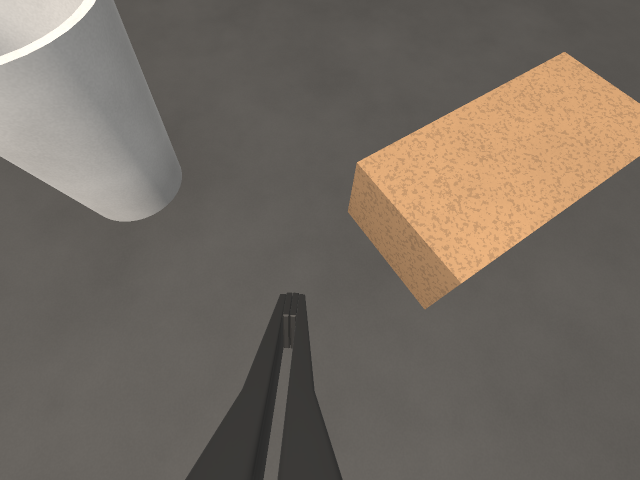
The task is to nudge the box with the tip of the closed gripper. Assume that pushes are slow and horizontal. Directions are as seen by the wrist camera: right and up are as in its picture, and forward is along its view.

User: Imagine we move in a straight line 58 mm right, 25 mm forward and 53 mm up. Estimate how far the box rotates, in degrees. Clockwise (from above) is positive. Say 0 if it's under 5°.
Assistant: 10
